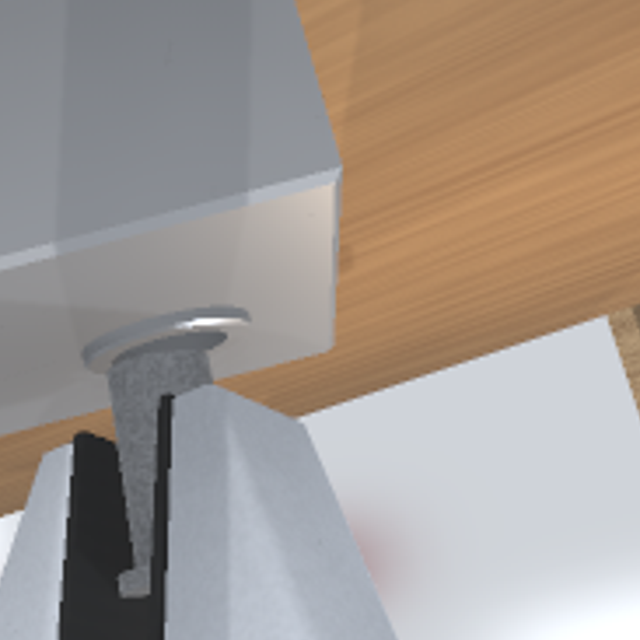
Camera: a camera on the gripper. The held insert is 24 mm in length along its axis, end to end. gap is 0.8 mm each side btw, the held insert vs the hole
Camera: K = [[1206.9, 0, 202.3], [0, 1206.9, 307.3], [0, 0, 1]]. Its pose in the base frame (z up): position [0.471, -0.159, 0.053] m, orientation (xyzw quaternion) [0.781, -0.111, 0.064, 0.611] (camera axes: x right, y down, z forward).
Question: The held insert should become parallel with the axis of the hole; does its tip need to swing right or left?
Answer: left
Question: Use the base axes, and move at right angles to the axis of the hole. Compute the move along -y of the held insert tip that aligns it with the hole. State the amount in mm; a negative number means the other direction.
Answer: -3
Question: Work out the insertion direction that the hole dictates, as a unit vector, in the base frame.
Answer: [0.00, 0.00, -1.00]
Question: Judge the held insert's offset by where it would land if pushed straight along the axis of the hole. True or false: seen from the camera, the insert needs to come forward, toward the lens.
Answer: True
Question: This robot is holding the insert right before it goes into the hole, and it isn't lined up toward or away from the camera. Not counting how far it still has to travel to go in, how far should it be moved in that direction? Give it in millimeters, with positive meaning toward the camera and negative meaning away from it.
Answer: +3 mm
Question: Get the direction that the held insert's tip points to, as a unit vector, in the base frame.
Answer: [0.06, -0.07, -1.00]
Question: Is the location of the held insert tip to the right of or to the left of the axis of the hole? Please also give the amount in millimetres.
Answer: left, 2 mm
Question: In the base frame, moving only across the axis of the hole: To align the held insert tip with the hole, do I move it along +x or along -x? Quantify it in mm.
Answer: +x, 2 mm
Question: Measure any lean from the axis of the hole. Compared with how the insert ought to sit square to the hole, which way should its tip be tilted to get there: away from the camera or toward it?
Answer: Toward it
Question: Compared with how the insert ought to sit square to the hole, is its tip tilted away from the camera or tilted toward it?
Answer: Away from the camera
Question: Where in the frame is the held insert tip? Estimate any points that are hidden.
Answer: [158, 365]
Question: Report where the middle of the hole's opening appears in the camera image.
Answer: [169, 350]
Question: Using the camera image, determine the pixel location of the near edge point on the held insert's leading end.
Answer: [154, 351]
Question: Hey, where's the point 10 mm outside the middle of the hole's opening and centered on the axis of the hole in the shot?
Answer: [191, 439]
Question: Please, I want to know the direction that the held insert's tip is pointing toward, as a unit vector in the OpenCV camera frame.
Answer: [-0.17, -0.94, 0.31]
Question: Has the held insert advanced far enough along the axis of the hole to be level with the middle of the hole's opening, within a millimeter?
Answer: yes
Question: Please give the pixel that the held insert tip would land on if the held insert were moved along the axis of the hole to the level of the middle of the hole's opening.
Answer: [156, 359]
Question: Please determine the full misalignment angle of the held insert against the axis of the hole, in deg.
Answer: 5°
